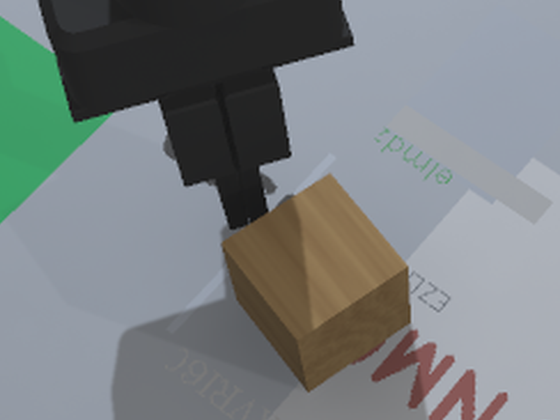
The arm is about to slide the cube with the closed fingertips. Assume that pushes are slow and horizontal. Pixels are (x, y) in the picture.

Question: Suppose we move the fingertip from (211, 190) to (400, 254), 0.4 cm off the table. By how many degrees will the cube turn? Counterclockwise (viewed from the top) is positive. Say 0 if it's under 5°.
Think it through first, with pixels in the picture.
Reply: In the picture, it goes mostly right.
The center of mass is at (319, 284). Projected to the push's height, it's at (322, 306).
The push's line passes above the center of mass.
Pushing right, above the center of mass, turns it clockwise.
Answer: -48
